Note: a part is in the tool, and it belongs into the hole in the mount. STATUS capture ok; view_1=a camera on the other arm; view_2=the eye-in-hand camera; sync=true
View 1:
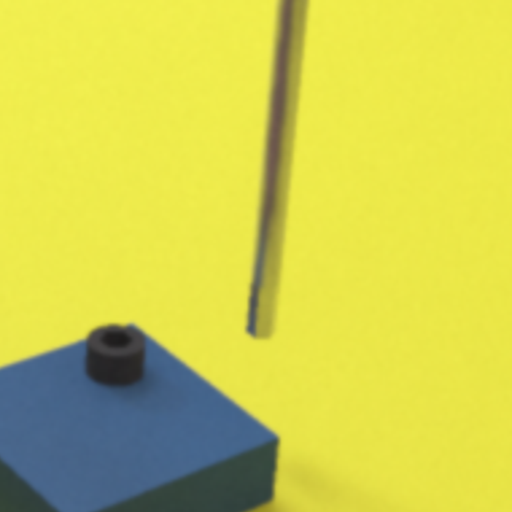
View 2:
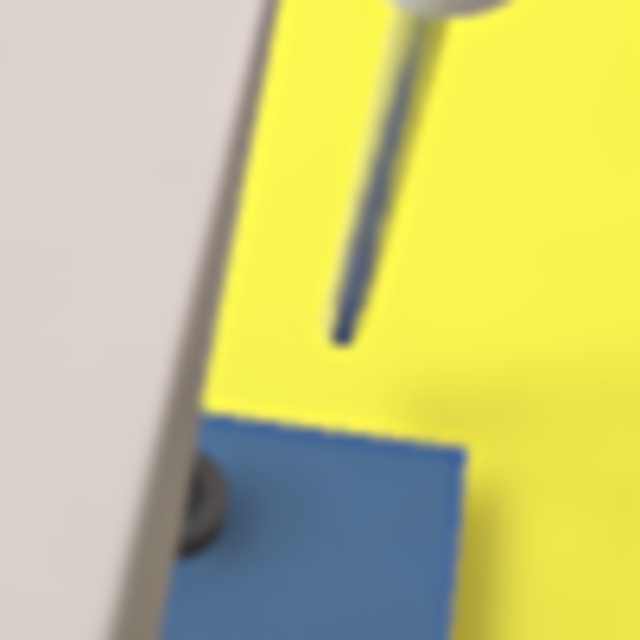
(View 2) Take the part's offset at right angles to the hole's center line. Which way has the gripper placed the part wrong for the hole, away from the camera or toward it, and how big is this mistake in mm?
Away from the camera, 17.2 mm.

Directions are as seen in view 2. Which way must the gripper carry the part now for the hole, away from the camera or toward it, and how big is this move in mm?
Toward the camera, 17.2 mm.

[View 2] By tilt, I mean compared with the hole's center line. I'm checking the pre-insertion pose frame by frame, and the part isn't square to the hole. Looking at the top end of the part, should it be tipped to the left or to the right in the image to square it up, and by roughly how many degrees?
To the left, about 1.5°

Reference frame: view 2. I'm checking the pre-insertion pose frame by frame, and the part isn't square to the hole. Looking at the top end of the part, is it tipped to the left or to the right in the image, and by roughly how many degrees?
To the right, about 1.5°

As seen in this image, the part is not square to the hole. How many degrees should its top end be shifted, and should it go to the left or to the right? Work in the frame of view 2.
1.5 degrees, to the left

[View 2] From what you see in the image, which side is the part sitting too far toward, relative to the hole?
The right

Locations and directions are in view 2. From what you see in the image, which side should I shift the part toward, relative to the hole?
The left
